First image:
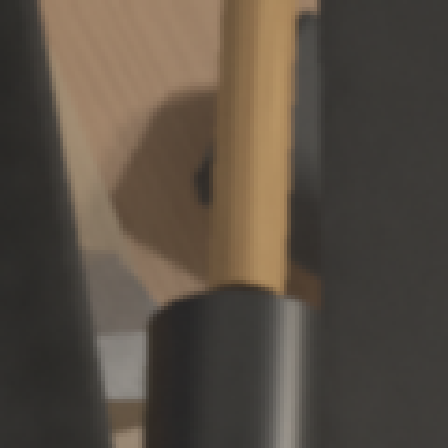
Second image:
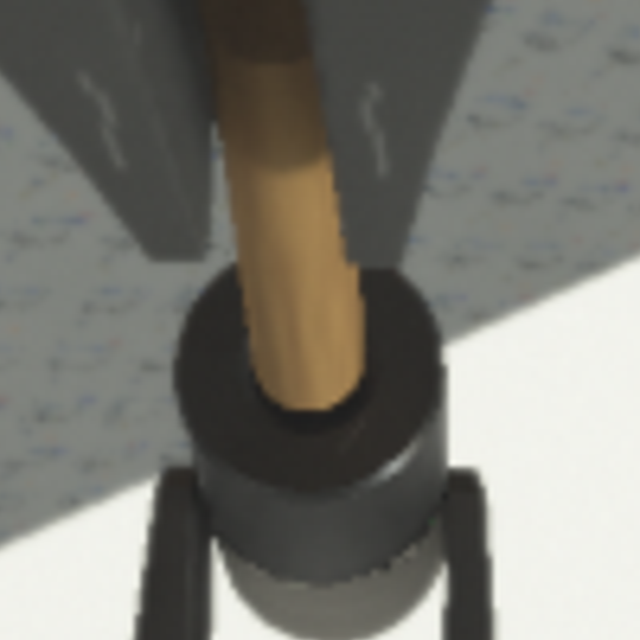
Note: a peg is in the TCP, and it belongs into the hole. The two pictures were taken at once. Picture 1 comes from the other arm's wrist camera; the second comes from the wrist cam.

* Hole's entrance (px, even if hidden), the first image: (244, 329)
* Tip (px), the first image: (245, 299)
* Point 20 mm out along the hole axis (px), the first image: (253, 50)
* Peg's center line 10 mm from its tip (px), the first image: (251, 159)
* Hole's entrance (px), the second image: (309, 367)
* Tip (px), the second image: (308, 358)
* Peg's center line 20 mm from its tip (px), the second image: (295, 231)
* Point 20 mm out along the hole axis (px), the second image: (291, 242)
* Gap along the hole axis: 2.0 mm
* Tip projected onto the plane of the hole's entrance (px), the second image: (309, 369)
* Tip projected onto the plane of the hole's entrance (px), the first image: (244, 329)
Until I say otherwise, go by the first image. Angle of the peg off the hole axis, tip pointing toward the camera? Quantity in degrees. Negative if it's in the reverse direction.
0
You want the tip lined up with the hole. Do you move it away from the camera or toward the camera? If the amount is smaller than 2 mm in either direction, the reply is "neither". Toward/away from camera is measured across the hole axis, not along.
neither
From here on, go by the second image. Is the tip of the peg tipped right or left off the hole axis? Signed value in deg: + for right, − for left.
-1
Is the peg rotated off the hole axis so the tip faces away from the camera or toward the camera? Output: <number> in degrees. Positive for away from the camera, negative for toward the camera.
0
